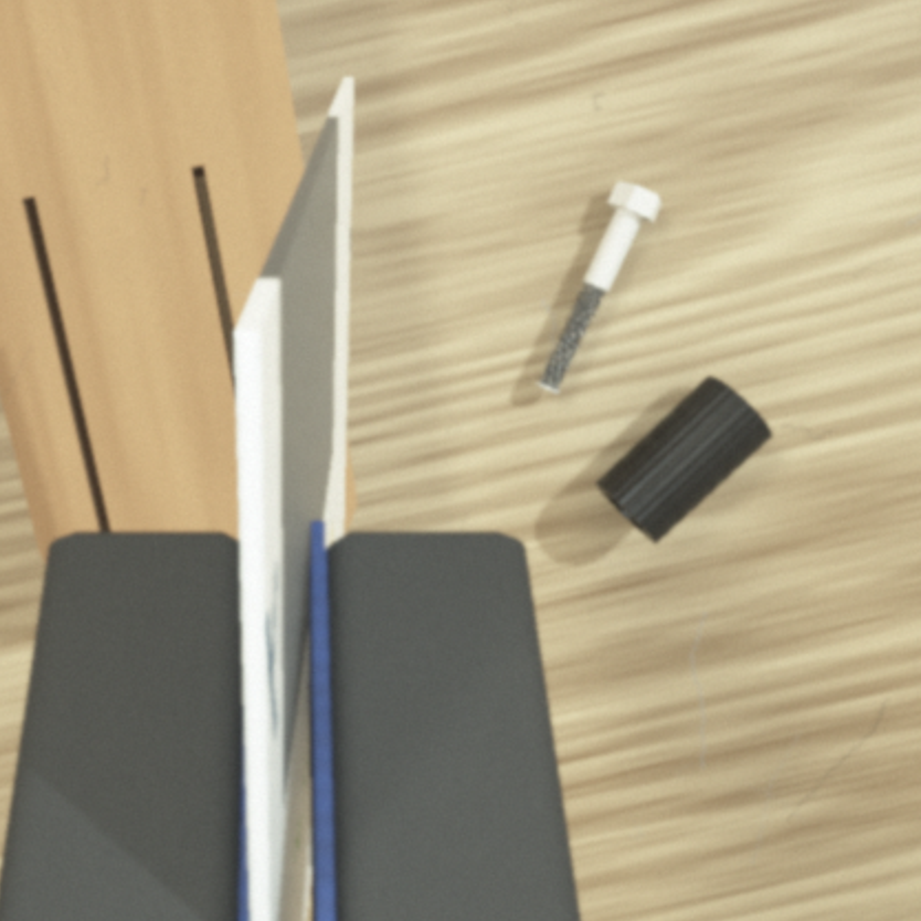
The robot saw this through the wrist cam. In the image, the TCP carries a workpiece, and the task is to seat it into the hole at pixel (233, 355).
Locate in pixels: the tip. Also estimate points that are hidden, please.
(343, 338)

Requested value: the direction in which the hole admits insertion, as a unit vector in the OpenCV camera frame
[-0.06, -0.28, 0.96]

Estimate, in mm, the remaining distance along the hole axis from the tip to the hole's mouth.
Unclear when looking along the axis: about 42 to 60 mm. A side view would help.

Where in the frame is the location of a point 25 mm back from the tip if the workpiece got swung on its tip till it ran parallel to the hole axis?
(372, 362)

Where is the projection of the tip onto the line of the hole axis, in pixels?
(239, 398)

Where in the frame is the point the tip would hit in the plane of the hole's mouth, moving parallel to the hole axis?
(311, 311)

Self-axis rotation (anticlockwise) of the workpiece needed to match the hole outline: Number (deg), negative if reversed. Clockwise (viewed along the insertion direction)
10

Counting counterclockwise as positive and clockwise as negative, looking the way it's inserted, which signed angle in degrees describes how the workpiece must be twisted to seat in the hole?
10°

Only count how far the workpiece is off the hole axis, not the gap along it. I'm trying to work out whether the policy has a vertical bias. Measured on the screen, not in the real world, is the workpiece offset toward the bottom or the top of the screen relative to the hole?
Top

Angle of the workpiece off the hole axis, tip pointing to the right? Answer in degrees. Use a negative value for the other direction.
8

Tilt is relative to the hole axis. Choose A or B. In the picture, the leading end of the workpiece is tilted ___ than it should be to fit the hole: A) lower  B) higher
B

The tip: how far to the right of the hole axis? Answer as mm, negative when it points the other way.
11.7

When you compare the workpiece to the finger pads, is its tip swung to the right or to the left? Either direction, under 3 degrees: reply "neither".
Right
